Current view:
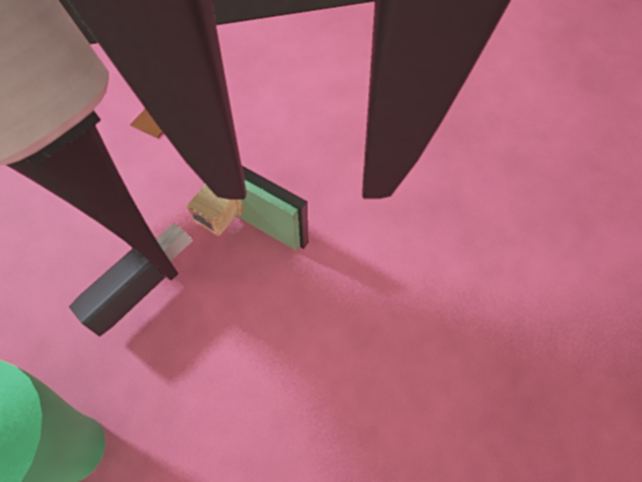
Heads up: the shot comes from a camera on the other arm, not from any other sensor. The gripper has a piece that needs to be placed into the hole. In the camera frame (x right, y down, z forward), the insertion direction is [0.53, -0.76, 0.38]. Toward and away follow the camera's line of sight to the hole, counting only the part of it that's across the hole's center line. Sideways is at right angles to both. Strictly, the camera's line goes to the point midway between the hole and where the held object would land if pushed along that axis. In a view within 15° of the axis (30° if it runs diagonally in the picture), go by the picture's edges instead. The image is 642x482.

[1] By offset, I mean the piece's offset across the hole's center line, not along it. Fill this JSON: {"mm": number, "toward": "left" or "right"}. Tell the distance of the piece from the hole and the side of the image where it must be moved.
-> {"mm": 4, "toward": "right"}
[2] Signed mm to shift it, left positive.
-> -4 mm
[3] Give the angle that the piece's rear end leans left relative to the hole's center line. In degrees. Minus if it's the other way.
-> 7
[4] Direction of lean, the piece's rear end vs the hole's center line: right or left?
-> Left
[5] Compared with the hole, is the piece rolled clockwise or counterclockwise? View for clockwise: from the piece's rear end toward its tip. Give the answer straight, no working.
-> Counterclockwise
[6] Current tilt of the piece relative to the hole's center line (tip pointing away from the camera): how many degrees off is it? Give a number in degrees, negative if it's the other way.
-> -4
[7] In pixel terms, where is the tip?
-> (182,231)
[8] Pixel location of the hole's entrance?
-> (202,221)
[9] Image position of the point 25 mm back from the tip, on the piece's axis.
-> (141,269)
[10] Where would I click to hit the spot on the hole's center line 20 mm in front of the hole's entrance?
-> (175,253)
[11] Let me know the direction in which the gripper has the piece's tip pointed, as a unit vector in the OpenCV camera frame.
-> [0.64, -0.69, 0.33]
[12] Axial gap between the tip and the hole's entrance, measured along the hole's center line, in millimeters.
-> 10 mm
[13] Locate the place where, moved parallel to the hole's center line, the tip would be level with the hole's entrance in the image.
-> (196,216)
